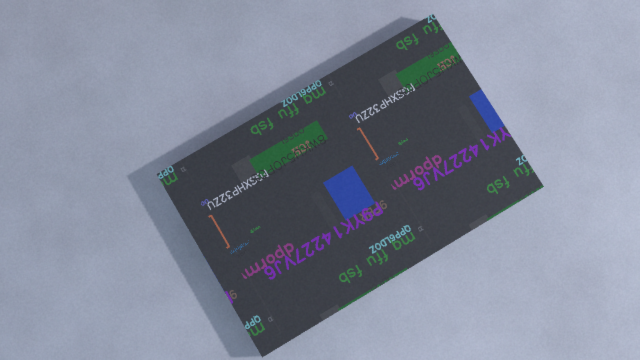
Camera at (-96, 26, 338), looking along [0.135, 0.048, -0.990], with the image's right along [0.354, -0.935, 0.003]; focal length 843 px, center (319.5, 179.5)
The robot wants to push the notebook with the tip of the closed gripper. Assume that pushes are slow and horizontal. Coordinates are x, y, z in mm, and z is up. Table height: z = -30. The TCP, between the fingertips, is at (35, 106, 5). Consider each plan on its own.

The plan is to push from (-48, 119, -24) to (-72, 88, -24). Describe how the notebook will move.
It slides, and turns counterclockwise by about 15° (seen from above).

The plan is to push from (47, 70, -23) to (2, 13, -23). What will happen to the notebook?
It slides, and turns clockwise by about 20° (seen from above).

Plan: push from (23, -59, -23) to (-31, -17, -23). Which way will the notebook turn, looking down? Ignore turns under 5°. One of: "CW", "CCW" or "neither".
CW
